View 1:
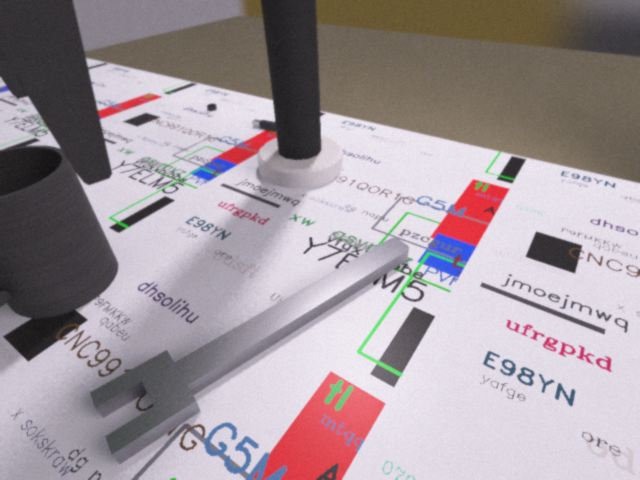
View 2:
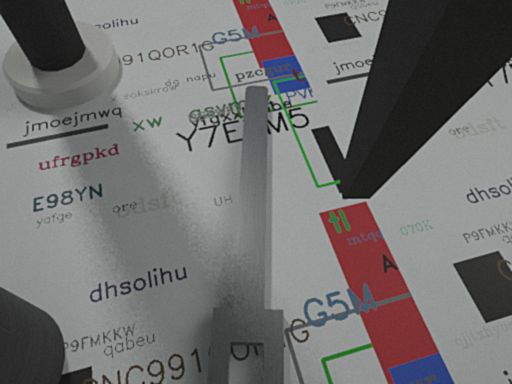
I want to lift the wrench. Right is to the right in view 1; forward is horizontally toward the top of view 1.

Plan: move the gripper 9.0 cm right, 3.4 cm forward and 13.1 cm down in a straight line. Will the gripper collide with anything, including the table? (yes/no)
no
